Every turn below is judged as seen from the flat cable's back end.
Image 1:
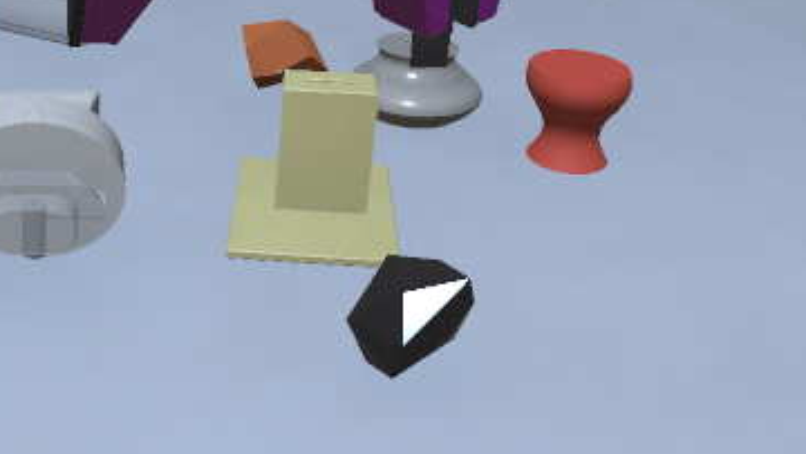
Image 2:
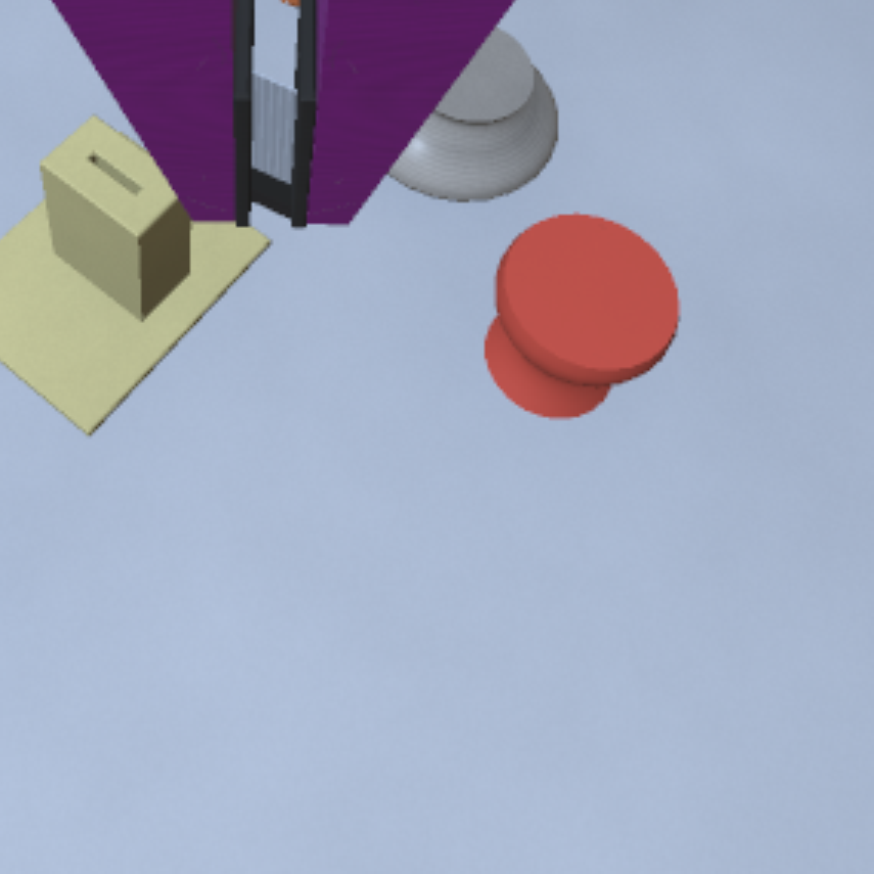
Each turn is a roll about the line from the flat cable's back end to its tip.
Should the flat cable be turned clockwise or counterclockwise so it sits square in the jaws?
Counterclockwise
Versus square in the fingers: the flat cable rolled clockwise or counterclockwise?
Clockwise
